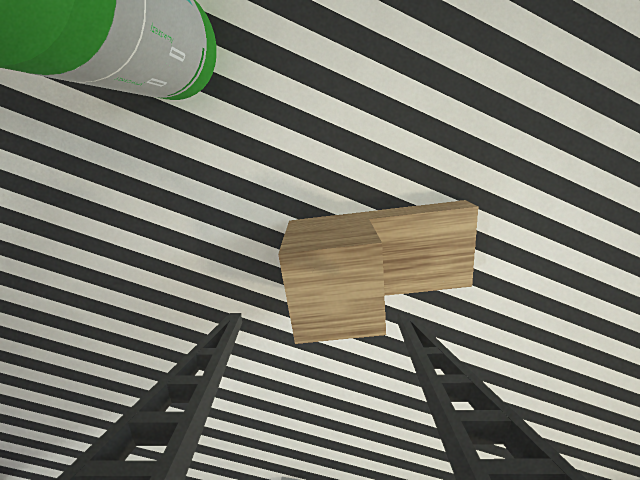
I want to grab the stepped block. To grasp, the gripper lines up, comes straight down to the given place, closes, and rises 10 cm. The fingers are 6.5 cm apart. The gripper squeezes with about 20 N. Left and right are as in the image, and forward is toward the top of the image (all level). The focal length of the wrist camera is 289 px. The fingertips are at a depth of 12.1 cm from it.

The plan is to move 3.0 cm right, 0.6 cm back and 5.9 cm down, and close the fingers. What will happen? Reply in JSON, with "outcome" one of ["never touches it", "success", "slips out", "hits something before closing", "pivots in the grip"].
{"outcome": "hits something before closing"}

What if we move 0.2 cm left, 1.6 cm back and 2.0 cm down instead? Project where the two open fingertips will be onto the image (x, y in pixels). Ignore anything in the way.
(251, 318) and (380, 318)

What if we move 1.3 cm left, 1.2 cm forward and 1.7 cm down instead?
(219, 272) and (360, 272)
